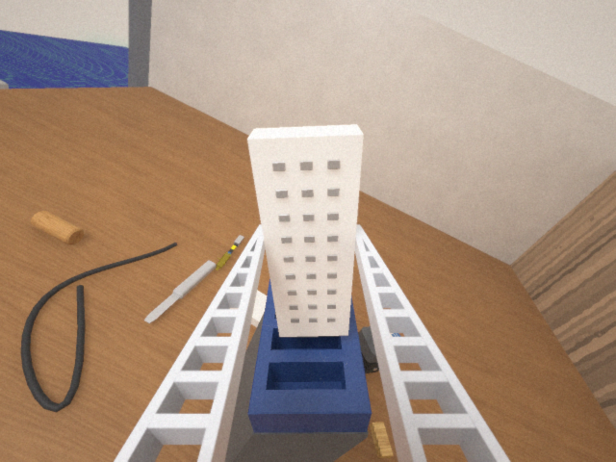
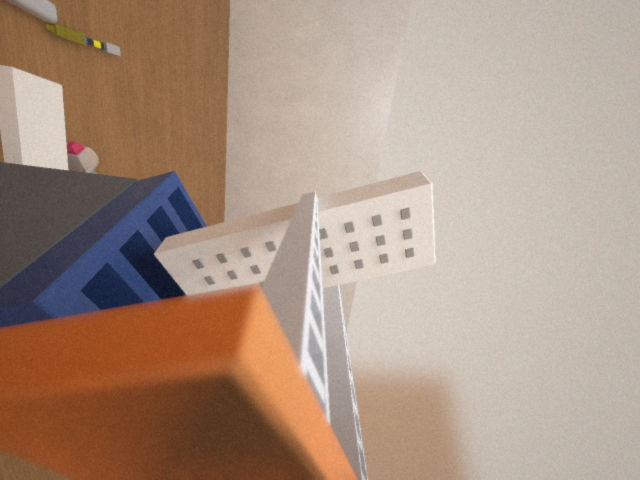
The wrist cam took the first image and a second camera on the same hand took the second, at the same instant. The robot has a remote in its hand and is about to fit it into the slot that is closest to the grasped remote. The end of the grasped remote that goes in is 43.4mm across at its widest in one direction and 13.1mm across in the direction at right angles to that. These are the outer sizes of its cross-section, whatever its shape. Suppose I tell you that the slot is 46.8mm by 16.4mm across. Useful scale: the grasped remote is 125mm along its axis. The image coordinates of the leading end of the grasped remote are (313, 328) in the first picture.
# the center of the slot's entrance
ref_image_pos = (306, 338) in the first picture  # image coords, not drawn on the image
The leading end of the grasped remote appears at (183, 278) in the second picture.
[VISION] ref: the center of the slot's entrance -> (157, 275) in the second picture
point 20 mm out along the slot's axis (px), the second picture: (193, 267)
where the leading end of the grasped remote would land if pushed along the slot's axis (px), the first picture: (313, 338)
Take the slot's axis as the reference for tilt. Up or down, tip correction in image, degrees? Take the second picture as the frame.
Up 2°
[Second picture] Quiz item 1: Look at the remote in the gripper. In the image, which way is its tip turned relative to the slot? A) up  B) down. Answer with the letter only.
B
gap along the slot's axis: 1.18 cm
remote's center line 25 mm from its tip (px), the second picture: (228, 267)
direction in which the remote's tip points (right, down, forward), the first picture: [0.04, 0.83, 0.56]
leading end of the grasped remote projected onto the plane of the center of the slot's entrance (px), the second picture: (163, 282)
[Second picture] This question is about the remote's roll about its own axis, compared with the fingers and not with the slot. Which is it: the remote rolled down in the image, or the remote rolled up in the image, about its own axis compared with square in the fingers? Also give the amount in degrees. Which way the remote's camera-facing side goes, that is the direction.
0°
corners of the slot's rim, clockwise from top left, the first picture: (273, 328), (339, 327), (341, 349), (270, 350)
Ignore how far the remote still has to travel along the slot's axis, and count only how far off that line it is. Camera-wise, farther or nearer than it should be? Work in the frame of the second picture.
Farther
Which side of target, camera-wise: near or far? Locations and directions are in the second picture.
Far.
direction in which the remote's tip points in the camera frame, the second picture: [-0.96, 0.23, 0.13]
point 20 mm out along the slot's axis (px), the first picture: (305, 320)
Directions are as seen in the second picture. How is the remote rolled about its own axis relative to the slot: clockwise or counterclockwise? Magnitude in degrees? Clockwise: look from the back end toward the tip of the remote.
0°
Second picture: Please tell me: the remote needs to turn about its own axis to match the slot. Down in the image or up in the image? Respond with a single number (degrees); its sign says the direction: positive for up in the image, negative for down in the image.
0
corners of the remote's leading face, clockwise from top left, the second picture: (164, 239), (207, 296), (200, 312), (154, 254)
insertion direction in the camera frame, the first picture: [0.02, 0.82, 0.58]
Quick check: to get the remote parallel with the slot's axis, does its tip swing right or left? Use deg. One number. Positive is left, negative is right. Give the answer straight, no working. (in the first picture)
+1
